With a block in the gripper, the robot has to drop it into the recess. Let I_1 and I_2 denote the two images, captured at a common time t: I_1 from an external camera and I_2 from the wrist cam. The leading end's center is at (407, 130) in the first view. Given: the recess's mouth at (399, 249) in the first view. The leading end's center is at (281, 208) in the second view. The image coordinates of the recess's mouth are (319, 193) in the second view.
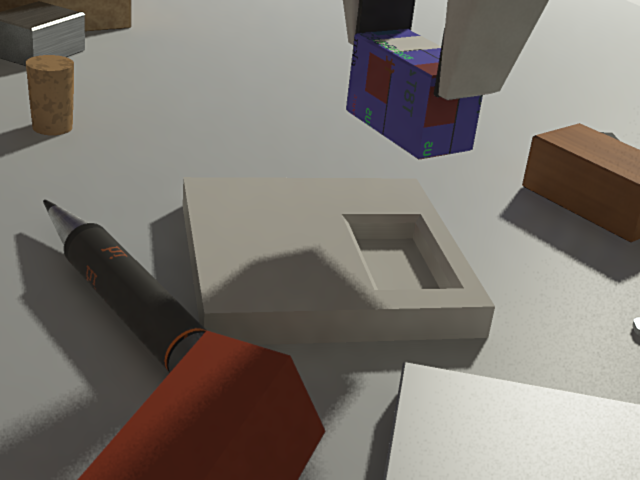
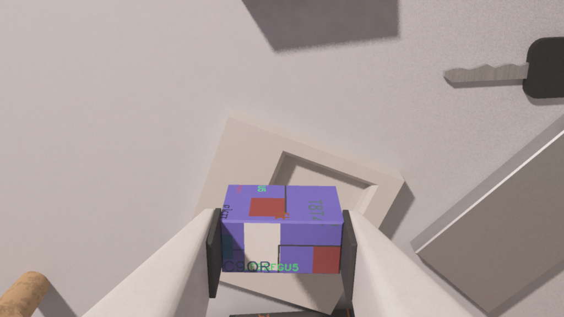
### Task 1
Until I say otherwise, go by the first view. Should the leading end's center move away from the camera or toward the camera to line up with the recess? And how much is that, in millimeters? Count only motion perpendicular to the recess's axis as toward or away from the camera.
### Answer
toward, 17.1 mm
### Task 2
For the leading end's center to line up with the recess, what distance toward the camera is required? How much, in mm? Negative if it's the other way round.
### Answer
17.1
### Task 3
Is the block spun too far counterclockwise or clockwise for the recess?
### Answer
Counterclockwise
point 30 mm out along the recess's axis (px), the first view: (415, 148)
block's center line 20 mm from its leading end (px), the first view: (417, 60)
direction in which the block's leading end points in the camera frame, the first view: [-0.10, 0.87, 0.48]
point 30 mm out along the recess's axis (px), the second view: (326, 235)
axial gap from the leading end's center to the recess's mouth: 27.4 mm
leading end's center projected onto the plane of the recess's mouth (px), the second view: (282, 173)
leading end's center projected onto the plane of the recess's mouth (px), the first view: (393, 219)
